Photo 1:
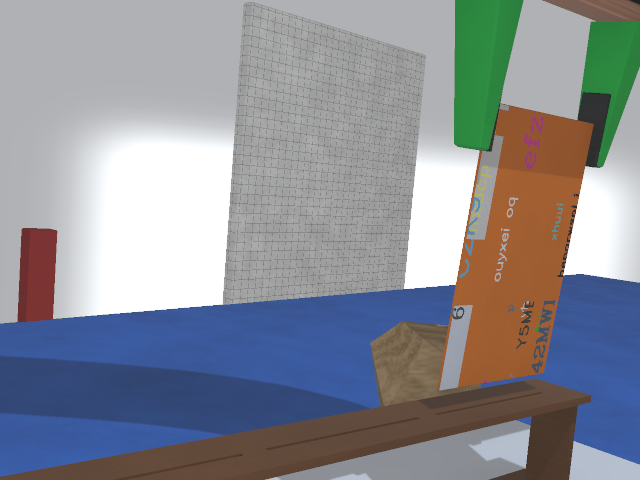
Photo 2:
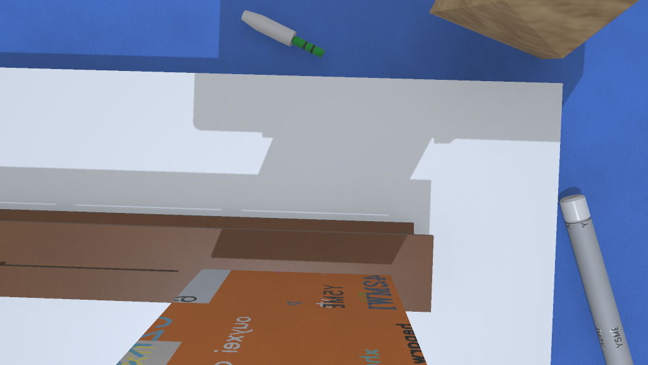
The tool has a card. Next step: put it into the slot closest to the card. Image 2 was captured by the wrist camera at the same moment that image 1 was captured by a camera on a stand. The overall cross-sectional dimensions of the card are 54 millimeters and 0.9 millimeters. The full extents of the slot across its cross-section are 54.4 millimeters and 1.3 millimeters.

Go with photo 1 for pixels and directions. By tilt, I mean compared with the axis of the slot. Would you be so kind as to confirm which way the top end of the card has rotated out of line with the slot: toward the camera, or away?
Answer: Toward

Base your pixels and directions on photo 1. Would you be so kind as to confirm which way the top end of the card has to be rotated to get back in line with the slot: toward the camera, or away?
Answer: Away

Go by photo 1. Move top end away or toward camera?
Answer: away

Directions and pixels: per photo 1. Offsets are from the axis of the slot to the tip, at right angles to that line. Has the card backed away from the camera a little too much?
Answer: Yes

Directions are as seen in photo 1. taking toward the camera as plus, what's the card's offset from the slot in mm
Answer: -2.2 mm

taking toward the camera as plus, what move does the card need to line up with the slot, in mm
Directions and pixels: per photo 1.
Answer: +2.2 mm

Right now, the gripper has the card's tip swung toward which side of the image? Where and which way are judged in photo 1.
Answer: Left

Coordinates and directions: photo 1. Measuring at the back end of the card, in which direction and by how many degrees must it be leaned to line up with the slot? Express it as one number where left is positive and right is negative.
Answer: +4°
